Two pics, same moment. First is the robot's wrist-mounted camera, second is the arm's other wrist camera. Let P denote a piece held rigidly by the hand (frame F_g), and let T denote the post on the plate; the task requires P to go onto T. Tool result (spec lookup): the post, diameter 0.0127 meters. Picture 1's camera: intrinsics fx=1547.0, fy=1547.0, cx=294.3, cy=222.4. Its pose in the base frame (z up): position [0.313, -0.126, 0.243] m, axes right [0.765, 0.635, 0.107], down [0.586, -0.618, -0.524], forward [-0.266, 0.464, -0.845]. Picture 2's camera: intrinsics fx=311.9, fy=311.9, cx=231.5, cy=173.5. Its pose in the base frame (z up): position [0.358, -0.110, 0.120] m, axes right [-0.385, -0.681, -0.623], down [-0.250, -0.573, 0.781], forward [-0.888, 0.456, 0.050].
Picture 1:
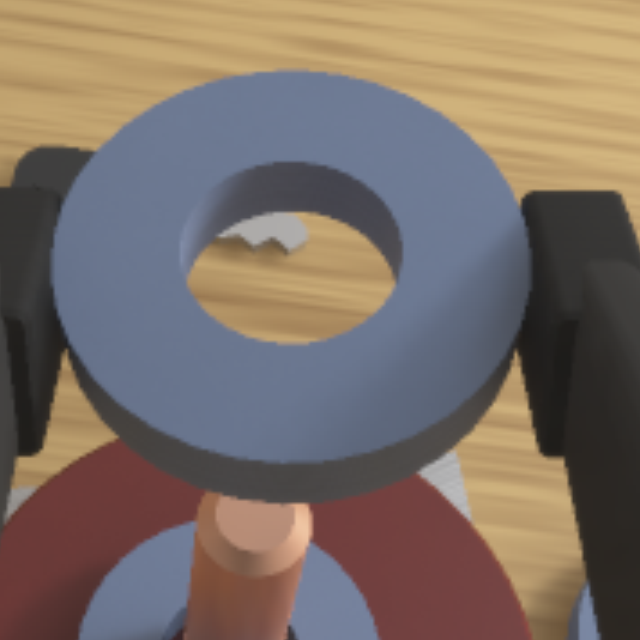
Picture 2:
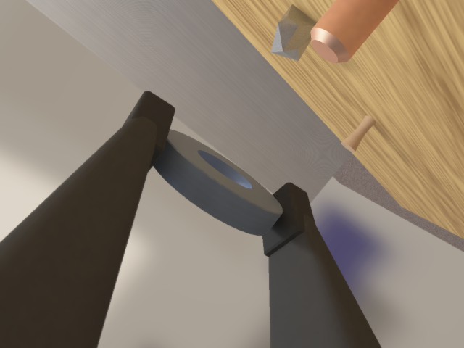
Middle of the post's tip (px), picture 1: x=255, y=514
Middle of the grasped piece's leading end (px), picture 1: x=291, y=297
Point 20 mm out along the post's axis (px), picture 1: x=271, y=425
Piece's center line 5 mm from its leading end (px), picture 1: x=291, y=264
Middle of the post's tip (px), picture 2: x=324, y=51
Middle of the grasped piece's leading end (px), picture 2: x=225, y=168
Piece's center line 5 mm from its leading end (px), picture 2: x=215, y=183
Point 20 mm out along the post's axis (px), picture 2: x=275, y=111
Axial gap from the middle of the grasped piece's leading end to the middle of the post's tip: 40.9 mm
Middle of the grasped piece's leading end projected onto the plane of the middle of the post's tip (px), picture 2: x=322, y=51
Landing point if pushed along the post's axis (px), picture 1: x=255, y=502
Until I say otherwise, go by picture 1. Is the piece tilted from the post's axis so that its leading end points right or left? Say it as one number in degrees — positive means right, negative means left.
5
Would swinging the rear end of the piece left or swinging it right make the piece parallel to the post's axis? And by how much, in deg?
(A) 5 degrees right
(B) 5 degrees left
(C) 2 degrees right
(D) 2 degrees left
A
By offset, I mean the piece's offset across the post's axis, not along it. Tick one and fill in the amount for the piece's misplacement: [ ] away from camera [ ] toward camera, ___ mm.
Away from camera, 1.4 mm
